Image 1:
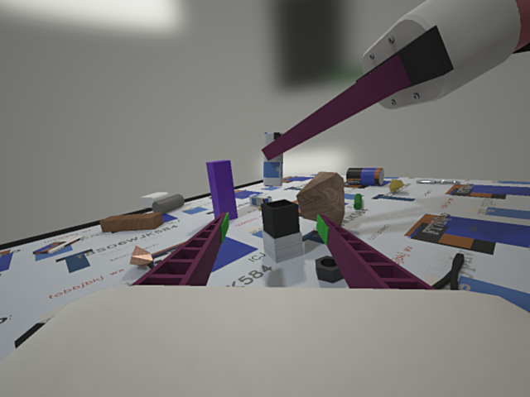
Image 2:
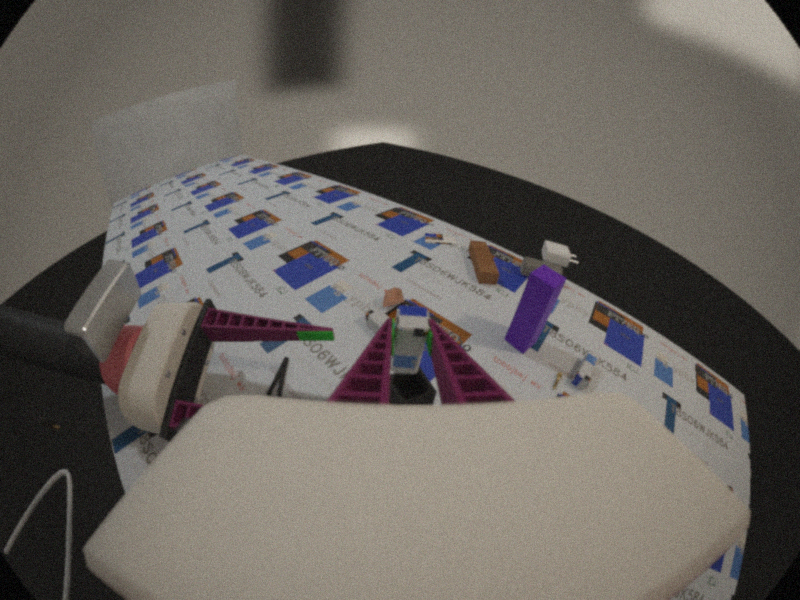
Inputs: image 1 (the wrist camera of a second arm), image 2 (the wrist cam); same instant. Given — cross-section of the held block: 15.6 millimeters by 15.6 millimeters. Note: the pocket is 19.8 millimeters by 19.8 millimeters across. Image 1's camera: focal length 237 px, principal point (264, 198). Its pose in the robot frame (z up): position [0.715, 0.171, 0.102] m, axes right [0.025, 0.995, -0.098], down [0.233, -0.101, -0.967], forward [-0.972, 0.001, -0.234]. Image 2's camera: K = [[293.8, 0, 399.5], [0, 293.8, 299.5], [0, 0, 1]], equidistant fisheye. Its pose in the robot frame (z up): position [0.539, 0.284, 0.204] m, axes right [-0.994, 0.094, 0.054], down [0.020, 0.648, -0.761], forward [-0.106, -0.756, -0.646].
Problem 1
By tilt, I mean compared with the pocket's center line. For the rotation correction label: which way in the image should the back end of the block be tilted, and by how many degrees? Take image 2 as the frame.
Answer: Left, 3°

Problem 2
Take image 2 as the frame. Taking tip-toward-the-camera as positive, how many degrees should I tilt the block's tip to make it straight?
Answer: 5 degrees

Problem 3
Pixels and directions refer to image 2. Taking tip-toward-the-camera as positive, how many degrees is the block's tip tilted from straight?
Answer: -5 degrees

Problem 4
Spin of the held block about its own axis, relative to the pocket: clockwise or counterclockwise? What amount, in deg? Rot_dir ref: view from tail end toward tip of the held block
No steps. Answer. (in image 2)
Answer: 27° clockwise

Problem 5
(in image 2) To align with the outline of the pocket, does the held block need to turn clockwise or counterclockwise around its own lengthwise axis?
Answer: Counterclockwise

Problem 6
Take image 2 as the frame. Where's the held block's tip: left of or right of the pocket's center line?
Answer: Left

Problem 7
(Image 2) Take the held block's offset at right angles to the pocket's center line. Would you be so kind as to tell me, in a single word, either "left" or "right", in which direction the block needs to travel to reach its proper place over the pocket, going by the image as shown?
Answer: right

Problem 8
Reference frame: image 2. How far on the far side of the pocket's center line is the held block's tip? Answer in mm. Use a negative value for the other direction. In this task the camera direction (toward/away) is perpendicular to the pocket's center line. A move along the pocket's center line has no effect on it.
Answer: 2

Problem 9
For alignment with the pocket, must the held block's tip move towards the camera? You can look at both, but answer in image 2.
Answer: Yes
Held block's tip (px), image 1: (273, 185)
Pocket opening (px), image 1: (278, 203)
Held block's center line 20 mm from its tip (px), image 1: (273, 161)
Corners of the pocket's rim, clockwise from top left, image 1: (264, 203), (283, 199), (294, 204), (273, 208)
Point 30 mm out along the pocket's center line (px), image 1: (275, 169)
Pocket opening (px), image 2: (410, 383)
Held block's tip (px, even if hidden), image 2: (404, 362)
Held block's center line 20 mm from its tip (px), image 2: (408, 343)
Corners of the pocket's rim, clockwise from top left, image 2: (389, 377), (416, 367), (431, 389), (403, 401)
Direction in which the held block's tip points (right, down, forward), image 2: [-0.09, 0.69, 0.72]
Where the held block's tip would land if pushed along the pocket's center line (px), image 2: (402, 379)
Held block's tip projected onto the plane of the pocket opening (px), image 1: (275, 205)
